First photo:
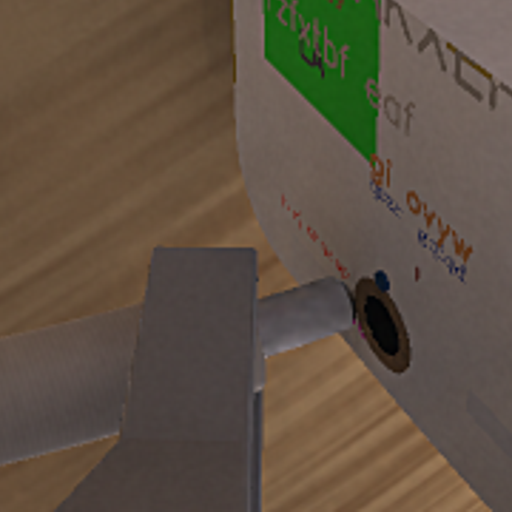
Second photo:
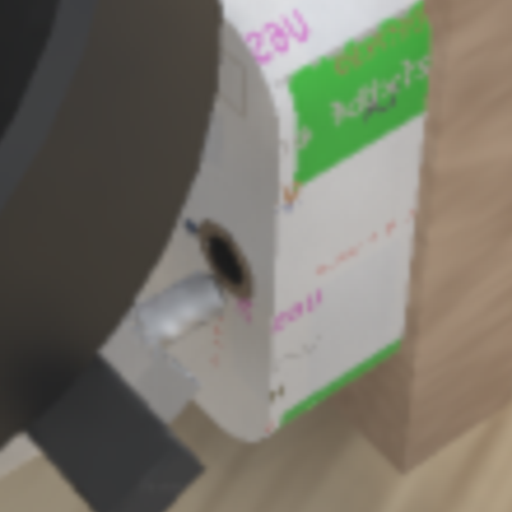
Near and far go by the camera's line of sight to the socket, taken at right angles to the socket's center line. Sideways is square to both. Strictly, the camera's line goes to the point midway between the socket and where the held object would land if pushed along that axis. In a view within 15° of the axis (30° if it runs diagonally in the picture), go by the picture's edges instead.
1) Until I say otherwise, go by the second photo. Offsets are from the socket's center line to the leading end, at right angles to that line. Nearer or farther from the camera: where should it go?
nearer

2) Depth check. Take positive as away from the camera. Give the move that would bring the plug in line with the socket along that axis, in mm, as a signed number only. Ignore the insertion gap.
-3.9

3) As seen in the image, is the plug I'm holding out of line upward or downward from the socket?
downward
